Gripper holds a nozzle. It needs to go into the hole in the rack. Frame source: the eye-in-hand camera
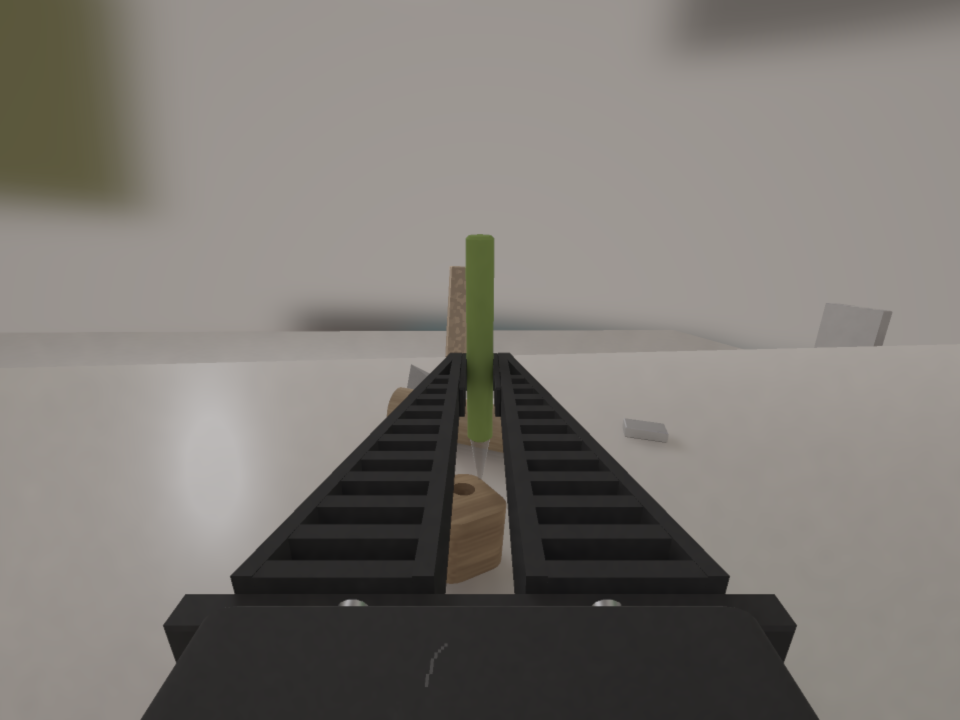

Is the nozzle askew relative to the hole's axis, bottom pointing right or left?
Right
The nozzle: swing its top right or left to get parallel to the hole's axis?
Right
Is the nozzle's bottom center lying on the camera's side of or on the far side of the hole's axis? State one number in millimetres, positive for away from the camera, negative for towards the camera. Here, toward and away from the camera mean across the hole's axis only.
6.4
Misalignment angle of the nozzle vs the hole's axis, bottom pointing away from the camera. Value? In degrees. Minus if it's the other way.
7
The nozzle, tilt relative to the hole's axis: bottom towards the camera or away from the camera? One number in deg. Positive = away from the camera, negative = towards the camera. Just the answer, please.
7
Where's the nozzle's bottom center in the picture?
(480, 478)
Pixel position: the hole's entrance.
(463, 489)
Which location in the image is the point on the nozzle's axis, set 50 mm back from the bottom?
(480, 363)
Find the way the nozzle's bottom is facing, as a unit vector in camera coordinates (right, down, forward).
[0.00, 0.93, 0.36]
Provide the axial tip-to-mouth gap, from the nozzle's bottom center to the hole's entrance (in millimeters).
1.3 mm
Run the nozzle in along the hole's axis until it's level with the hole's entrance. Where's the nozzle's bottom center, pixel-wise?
(479, 481)
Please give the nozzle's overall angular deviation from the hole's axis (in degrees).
8°
